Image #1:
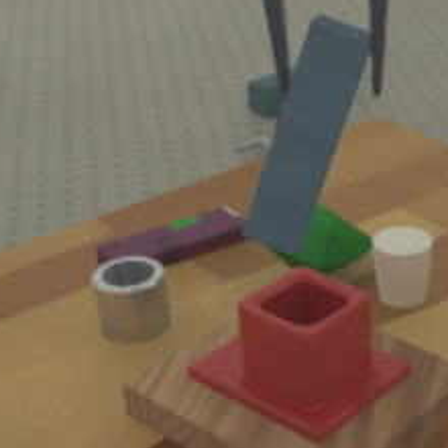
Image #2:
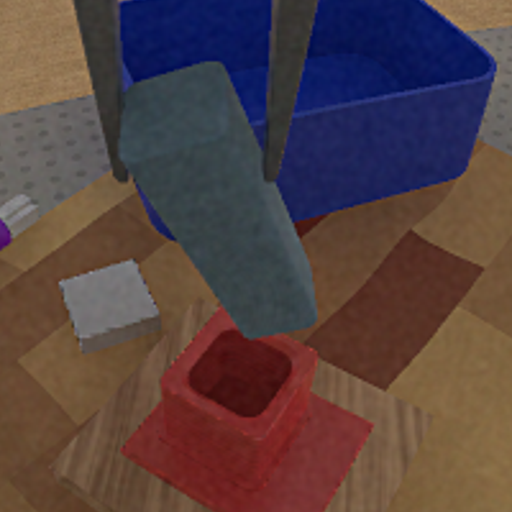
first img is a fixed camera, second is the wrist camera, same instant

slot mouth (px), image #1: (304, 298)
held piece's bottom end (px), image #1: (273, 237)
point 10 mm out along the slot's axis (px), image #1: (302, 270)
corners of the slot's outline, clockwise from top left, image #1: (253, 302), (302, 273), (354, 295), (306, 326)
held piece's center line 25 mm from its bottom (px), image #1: (300, 158)
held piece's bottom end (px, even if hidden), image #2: (277, 300)
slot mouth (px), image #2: (240, 368)
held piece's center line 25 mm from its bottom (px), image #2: (245, 241)
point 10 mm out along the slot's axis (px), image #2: (242, 345)
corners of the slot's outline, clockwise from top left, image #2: (227, 319), (300, 357), (255, 421), (179, 378)
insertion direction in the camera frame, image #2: [0.01, 0.71, 0.70]
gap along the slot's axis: 23 mm
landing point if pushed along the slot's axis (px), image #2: (269, 356)
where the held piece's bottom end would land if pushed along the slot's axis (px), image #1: (278, 303)
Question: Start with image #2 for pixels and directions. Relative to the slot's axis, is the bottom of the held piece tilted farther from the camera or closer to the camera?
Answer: farther
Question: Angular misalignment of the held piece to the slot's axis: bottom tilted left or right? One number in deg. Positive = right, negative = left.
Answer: +18
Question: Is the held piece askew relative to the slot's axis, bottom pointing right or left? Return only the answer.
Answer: right
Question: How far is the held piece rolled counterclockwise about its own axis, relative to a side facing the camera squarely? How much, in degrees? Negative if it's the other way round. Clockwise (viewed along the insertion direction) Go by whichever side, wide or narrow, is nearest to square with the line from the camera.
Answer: -19
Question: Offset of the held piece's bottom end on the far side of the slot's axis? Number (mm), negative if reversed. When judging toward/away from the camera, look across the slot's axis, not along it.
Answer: +4
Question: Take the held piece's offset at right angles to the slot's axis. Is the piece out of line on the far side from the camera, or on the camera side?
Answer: On the far side from the camera, 4 mm.
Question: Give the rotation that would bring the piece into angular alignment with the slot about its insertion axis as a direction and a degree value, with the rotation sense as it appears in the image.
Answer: clockwise 34 deg
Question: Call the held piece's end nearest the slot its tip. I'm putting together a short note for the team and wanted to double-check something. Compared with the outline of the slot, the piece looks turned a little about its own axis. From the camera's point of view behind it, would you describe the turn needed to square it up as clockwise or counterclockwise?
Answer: Clockwise
